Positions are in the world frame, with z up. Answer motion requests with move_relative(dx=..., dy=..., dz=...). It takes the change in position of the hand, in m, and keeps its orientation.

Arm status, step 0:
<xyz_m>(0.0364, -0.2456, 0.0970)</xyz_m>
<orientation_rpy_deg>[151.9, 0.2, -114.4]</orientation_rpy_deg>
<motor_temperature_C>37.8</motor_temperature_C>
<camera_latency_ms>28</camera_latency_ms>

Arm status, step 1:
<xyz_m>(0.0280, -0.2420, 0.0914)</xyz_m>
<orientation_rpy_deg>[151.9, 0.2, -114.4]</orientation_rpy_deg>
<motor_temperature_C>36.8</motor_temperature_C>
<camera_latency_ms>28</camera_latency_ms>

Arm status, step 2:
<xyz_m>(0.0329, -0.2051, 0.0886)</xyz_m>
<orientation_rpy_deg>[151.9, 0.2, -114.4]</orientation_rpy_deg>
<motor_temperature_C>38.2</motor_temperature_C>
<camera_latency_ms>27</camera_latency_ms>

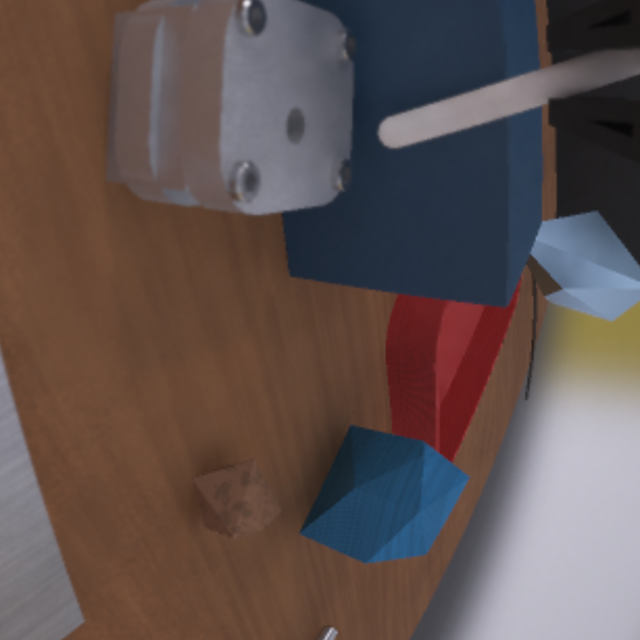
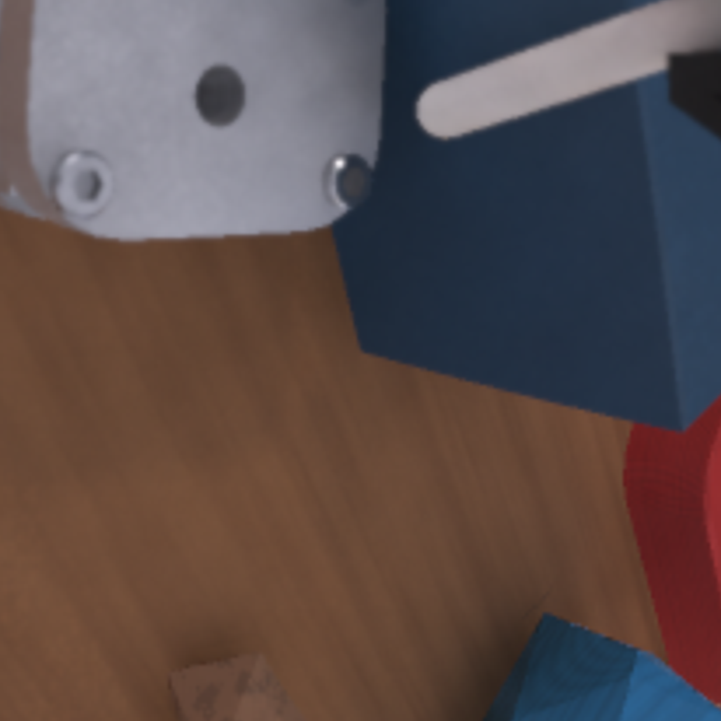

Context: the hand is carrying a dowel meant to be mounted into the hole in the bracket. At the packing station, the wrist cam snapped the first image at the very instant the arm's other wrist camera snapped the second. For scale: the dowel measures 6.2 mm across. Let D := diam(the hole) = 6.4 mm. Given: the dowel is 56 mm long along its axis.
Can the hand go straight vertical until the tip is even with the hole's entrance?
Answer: move_relative(dx=0.0000, dy=0.0000, dz=-0.0055)
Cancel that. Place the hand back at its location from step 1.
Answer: move_relative(dx=-0.0049, dy=-0.0369, dz=0.0028)
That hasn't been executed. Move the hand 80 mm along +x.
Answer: move_relative(dx=0.0800, dy=0.0000, dz=0.0000)
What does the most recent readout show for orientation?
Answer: [151.9, 0.2, -114.4]
